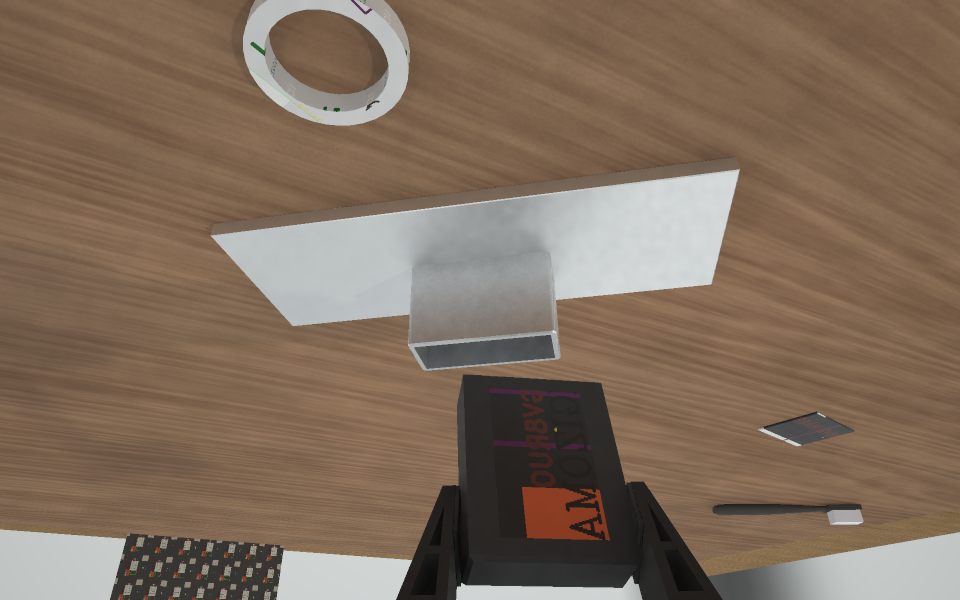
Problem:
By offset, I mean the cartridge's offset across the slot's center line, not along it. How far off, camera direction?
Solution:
2 mm too close to the camera.
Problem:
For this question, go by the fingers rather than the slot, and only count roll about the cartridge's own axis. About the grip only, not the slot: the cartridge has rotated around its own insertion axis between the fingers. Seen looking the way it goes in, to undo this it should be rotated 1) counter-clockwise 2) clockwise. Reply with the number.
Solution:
1
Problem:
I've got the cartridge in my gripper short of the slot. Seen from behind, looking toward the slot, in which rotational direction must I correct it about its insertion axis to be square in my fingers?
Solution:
Counter-clockwise
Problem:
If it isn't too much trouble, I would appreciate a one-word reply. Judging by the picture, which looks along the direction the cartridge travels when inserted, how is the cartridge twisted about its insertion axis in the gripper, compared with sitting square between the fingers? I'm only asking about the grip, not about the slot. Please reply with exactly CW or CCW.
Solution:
CW
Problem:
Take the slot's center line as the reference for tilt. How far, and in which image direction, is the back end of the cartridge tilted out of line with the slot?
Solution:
2.9° to the right
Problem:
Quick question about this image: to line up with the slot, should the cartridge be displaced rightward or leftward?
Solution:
It should be displaced leftward.
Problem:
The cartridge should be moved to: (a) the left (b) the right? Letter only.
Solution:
a
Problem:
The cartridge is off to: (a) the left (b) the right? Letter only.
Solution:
b
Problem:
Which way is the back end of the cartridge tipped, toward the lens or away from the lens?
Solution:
Toward the lens
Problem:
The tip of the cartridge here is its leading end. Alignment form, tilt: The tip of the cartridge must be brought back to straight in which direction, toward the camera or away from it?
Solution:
The tip must be brought back 15.7° toward the camera.
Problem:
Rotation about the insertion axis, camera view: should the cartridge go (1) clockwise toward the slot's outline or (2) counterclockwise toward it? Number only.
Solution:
2
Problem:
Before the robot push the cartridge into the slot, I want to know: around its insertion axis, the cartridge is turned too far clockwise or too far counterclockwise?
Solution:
Too far clockwise
